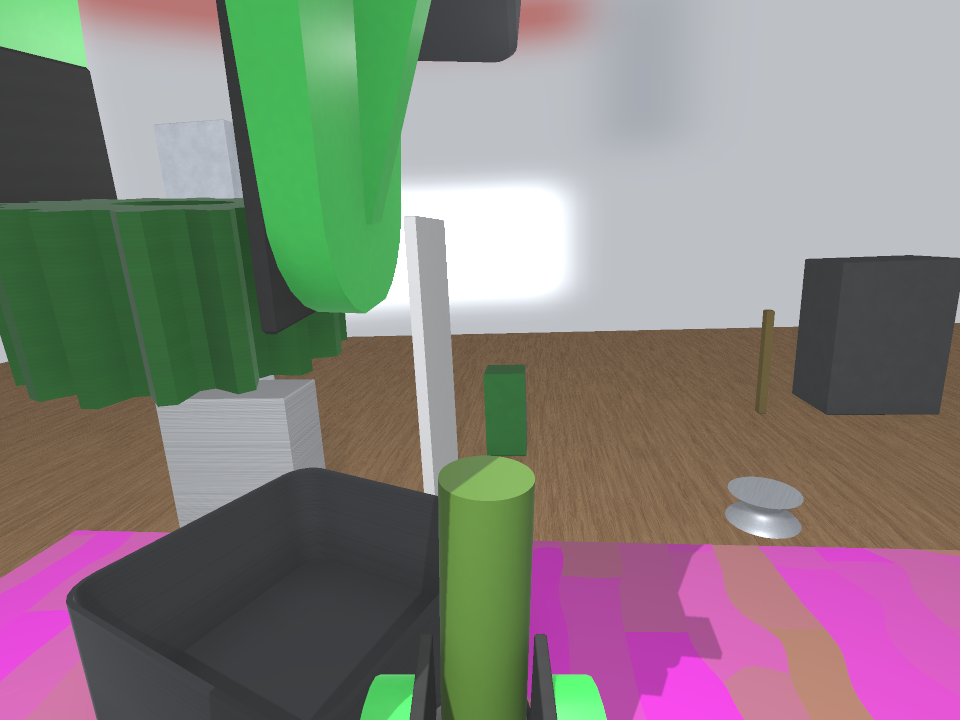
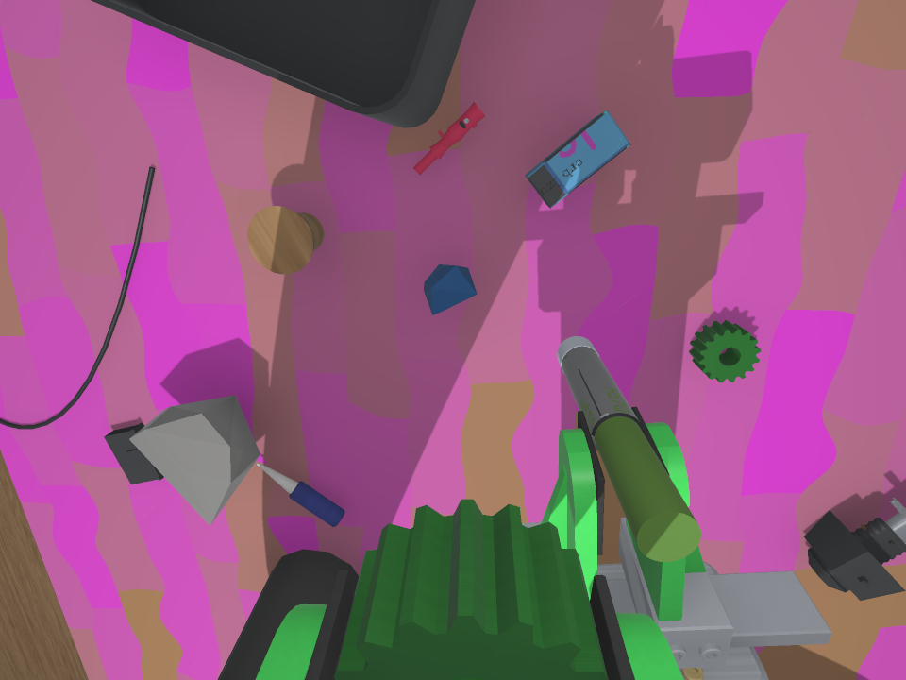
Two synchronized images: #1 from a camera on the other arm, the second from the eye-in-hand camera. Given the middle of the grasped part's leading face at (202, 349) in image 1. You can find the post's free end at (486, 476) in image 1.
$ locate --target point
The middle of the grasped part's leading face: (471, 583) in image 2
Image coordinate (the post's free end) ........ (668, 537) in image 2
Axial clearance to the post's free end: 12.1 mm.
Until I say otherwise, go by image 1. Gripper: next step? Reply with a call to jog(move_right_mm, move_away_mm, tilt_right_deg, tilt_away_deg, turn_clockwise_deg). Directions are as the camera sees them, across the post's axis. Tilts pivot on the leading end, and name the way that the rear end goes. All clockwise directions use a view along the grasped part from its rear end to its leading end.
jog(28.6, -14.1, 2, 5, 0)
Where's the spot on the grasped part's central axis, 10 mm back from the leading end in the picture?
(185, 258)
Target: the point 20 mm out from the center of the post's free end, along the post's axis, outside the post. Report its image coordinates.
(488, 285)
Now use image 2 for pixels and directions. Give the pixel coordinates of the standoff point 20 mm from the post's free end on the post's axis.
(729, 656)
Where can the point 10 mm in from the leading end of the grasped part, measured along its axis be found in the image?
(471, 656)
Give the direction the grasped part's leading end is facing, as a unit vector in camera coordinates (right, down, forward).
[0.03, -0.43, 0.90]
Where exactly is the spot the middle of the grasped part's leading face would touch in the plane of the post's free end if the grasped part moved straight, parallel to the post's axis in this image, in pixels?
(472, 522)
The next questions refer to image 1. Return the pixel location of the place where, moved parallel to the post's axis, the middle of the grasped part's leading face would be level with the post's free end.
(214, 451)
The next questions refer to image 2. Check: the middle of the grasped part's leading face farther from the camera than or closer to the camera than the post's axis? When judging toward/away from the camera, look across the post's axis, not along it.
Closer
